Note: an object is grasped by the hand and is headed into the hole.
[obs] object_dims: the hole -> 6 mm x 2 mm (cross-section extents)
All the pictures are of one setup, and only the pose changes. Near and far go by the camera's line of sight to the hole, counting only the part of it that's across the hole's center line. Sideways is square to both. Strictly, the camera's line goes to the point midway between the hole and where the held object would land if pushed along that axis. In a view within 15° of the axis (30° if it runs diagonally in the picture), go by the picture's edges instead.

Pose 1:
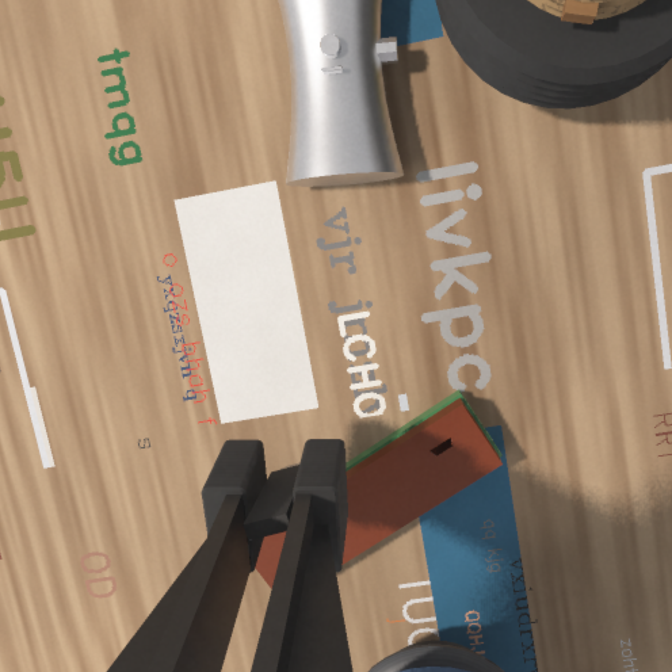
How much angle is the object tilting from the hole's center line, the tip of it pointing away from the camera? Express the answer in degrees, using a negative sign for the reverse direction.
-2
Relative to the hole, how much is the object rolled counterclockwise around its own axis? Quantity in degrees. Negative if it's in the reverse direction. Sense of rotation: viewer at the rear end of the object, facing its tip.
-19
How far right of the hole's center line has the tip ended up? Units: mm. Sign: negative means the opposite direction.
-34

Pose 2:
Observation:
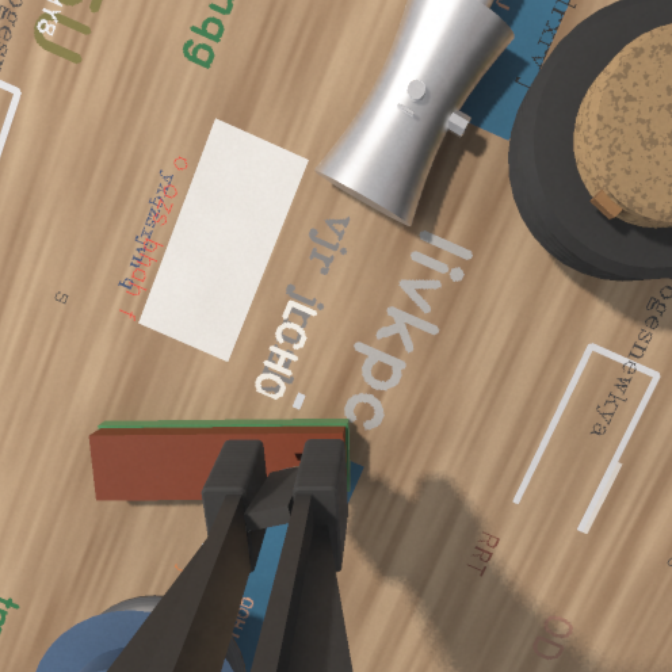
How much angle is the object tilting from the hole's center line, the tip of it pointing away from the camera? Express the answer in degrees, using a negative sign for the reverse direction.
+2
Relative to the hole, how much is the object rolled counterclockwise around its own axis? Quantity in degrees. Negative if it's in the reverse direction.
+11
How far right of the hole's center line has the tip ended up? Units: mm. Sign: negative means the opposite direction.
-1

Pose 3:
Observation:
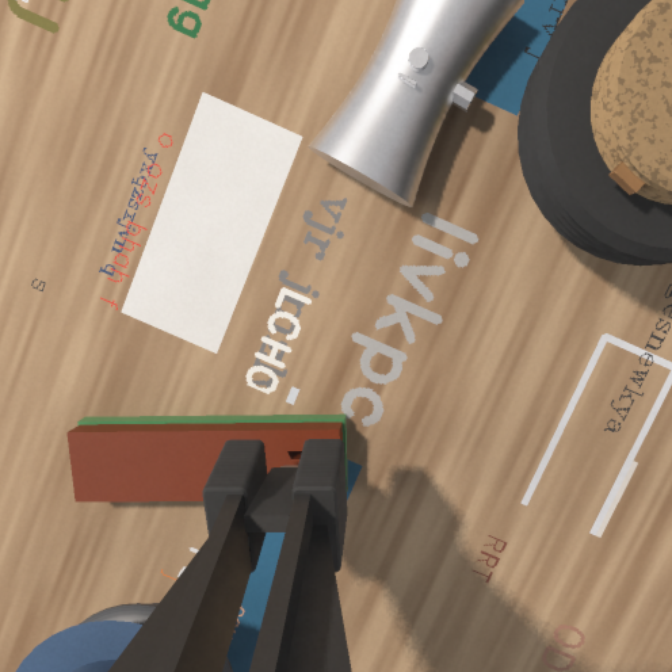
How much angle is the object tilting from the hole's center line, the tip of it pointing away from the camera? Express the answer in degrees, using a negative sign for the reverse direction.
0
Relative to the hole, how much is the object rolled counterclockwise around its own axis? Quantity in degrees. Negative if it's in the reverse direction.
0
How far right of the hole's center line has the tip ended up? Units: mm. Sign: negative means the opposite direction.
0

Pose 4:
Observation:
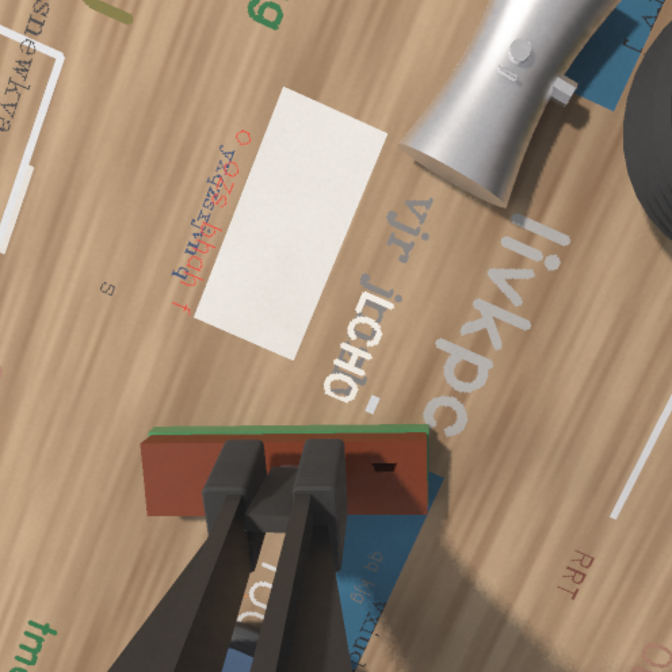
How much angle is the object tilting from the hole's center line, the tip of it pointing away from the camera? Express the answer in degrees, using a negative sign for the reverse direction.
0
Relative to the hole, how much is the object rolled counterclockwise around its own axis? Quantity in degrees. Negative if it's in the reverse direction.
-4
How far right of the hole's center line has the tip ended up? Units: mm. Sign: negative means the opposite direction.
-20

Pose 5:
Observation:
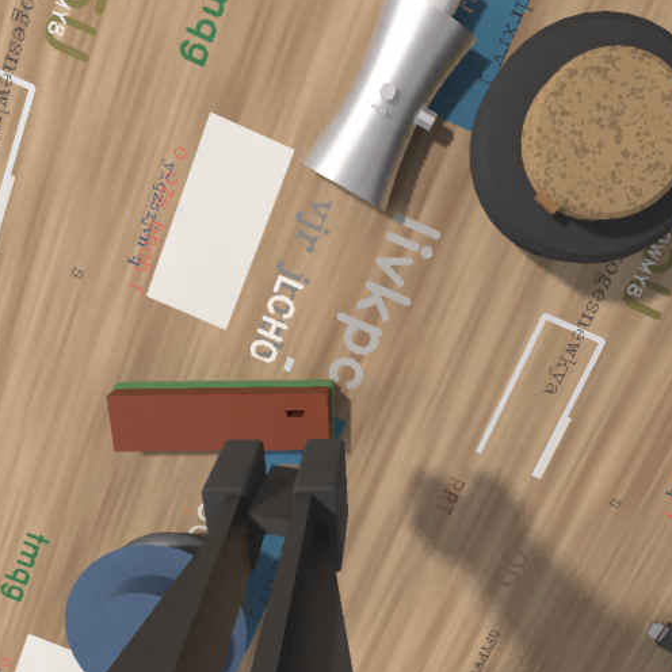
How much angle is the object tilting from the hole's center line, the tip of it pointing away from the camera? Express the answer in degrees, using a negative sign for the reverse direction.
+4
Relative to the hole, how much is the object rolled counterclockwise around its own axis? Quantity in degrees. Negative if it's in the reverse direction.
-9
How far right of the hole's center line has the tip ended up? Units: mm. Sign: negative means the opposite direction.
+5

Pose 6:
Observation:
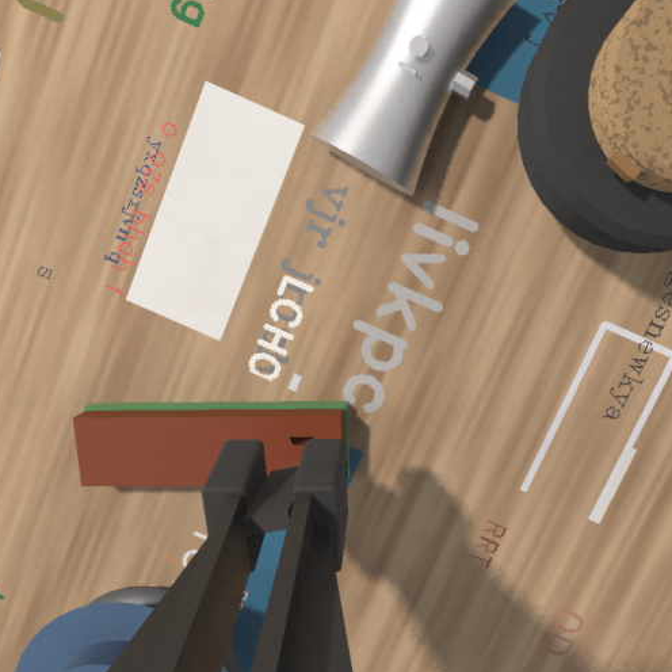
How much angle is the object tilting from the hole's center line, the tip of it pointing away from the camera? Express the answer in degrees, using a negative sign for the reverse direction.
+1
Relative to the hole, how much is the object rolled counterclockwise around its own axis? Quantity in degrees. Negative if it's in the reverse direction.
+9
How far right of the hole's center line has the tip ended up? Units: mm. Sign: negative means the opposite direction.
+1

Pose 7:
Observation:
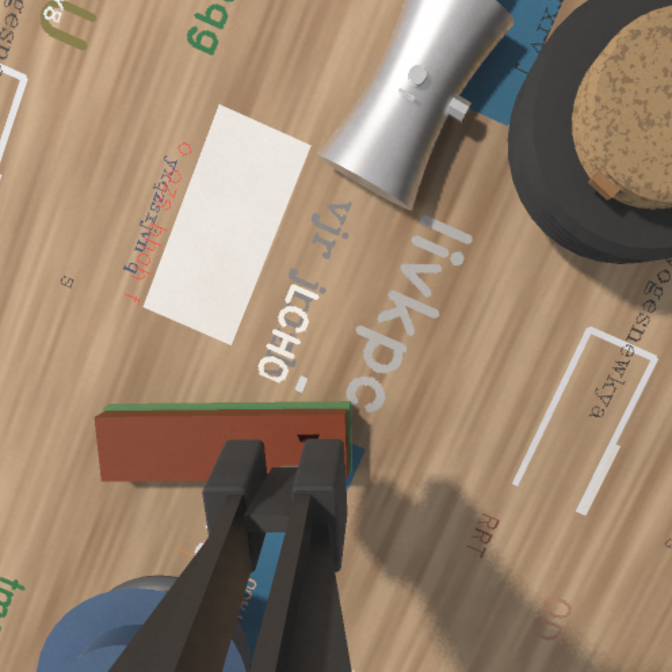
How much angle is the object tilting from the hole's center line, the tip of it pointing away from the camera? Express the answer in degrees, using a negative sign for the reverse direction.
0
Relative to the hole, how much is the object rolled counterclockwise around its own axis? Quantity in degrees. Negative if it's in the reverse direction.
0
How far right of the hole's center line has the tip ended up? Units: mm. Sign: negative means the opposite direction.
0

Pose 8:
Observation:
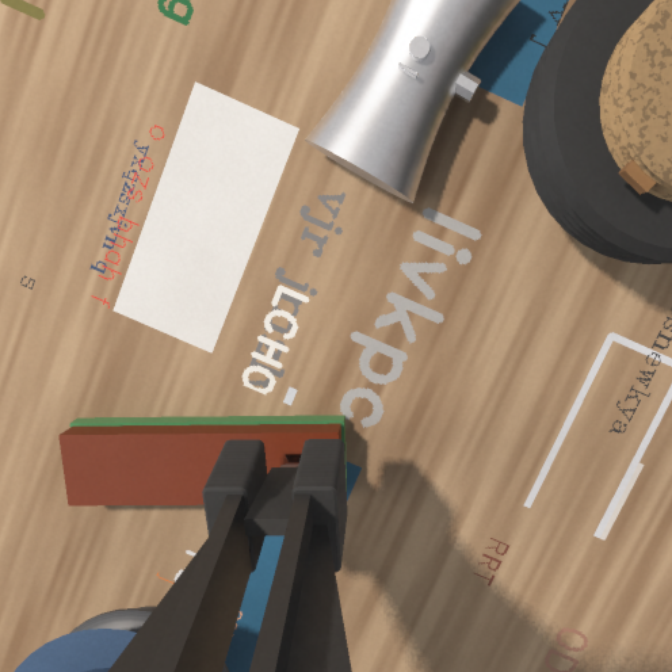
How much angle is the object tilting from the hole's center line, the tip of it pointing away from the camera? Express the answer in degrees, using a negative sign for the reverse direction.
0
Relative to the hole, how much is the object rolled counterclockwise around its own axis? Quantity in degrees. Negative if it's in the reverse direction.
0
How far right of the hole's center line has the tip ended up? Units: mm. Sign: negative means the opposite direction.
0
